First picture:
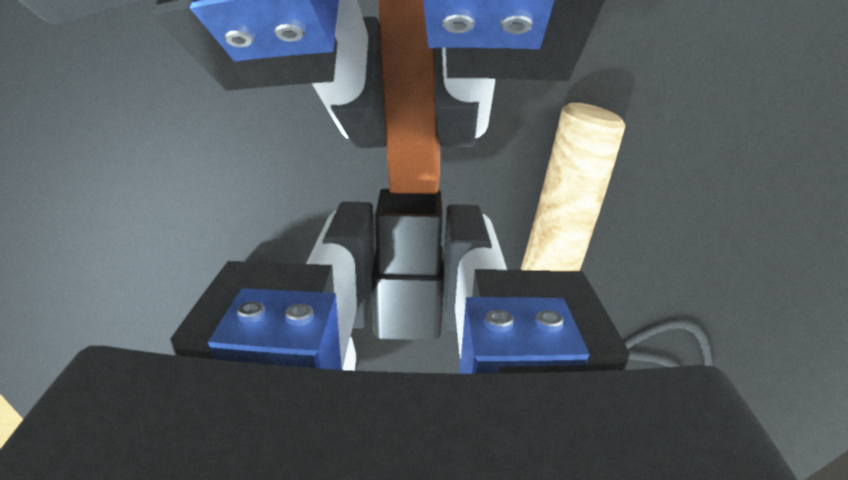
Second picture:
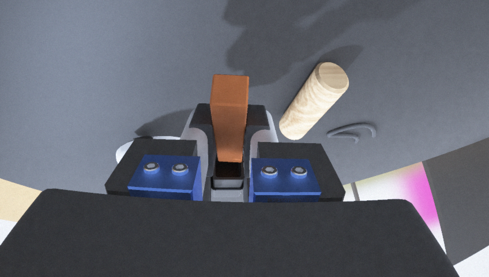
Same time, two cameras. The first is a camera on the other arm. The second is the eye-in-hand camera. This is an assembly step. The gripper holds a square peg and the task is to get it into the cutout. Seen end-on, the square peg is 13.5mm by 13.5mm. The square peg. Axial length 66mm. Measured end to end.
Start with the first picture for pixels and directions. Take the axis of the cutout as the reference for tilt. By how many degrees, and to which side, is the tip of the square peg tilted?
3° to the right

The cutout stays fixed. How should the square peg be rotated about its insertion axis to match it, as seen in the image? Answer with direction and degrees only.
counterclockwise 5 degrees

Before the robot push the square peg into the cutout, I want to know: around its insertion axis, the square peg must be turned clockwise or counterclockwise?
Counterclockwise

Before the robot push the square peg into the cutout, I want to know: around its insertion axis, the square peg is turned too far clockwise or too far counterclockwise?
Too far clockwise

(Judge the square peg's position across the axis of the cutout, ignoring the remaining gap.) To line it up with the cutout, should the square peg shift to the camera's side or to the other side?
the camera's side

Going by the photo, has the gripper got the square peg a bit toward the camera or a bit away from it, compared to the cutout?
A bit away from the camera, 7.7 mm.

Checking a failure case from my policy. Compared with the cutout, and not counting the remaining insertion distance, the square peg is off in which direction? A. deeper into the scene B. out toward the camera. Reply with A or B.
A

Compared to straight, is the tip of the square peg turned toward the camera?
No

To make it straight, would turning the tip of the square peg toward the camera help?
Yes

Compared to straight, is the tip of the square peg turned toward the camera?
No

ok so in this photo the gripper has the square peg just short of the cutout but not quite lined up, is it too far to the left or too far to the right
too far to the right
